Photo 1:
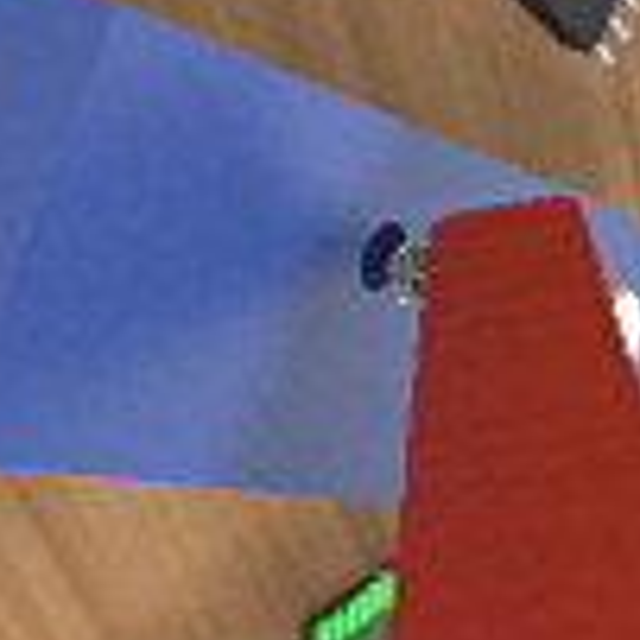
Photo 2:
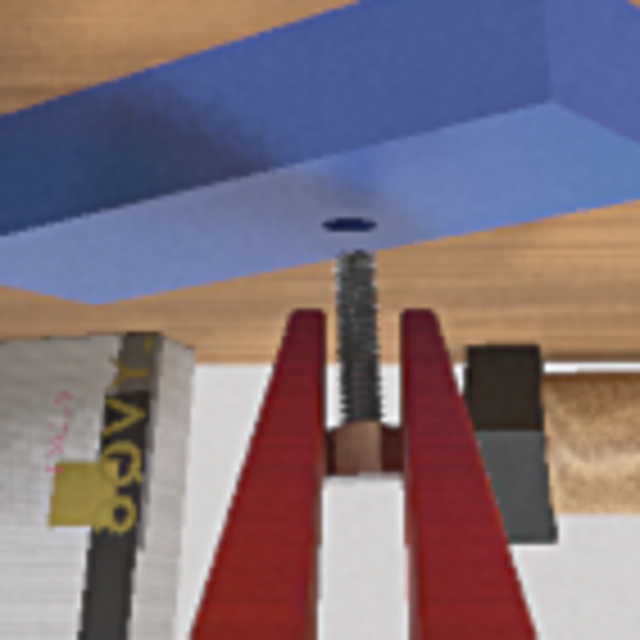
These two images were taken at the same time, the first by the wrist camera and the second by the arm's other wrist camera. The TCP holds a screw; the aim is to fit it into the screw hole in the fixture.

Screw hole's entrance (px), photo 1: (383, 256)
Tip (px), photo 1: (405, 269)
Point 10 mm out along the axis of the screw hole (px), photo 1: (476, 293)
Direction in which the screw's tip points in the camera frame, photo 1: [-0.75, -0.17, 0.64]
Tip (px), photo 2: (354, 255)
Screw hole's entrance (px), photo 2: (349, 225)
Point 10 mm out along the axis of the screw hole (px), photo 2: (348, 324)
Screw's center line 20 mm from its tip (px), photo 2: (363, 471)
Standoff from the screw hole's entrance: 3.3 mm
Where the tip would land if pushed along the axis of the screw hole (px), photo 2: (354, 223)
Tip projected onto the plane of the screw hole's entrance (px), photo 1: (375, 257)

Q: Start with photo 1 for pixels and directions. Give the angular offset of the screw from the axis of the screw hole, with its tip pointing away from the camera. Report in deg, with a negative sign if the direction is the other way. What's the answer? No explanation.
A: +1.6

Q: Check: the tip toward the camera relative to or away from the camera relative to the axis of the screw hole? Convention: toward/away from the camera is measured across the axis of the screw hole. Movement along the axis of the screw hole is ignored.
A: Toward

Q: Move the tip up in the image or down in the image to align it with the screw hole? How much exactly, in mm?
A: Up, 0.4 mm
